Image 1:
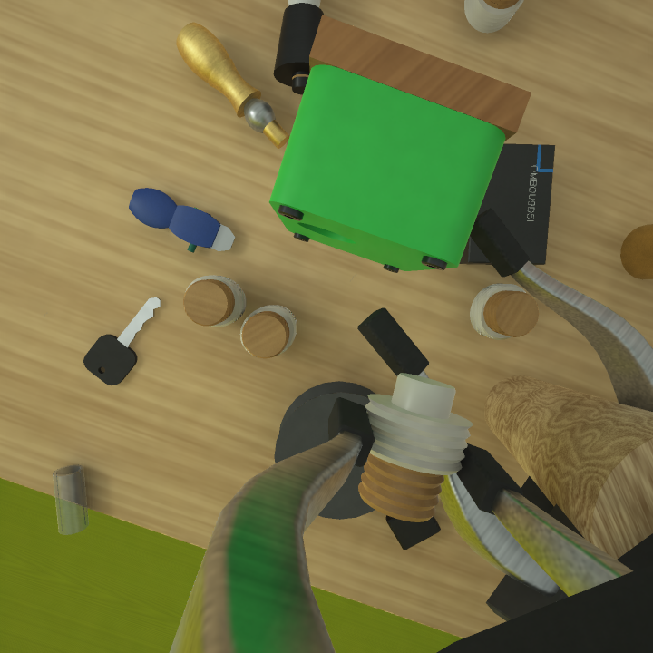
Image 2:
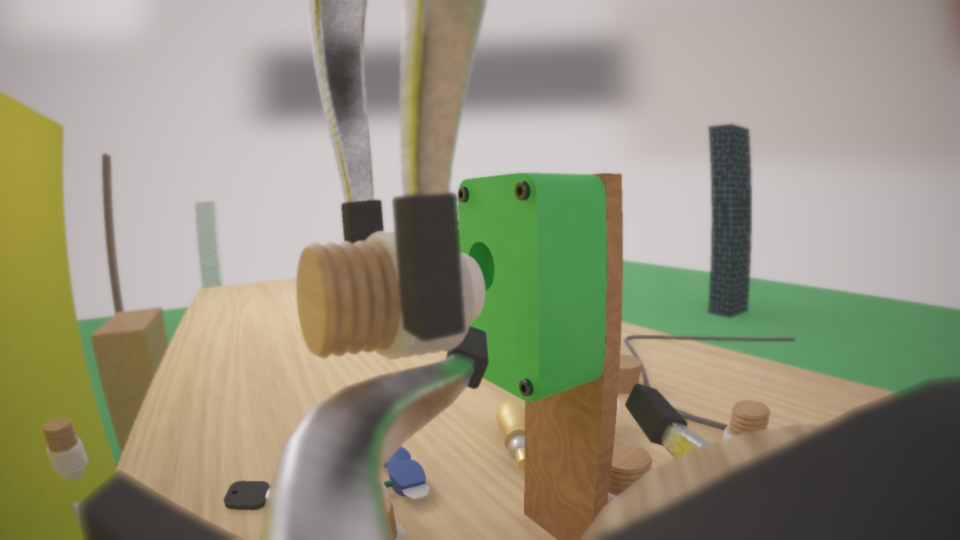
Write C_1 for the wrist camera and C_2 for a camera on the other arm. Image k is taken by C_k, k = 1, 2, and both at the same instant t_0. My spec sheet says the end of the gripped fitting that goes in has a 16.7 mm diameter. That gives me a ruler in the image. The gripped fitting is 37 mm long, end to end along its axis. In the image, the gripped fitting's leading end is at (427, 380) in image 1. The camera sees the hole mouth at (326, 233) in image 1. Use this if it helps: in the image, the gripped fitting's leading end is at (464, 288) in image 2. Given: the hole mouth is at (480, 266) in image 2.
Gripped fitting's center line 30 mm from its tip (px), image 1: (401, 480)
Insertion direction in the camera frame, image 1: [0.32, -0.94, -0.11]
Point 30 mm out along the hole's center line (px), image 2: (399, 276)
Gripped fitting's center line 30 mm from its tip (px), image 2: (342, 298)
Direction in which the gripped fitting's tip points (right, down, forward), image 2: [0.81, -0.04, 0.59]
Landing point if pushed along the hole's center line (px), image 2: (560, 273)
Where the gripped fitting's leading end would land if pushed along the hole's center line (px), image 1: (464, 280)

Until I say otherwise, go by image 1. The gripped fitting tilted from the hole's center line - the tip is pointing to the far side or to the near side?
Far side

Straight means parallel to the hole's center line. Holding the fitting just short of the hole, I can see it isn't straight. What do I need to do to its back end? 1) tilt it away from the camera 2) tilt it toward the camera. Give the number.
1

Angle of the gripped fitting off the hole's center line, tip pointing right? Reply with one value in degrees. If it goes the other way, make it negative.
-5

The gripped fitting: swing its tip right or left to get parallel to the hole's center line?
Right
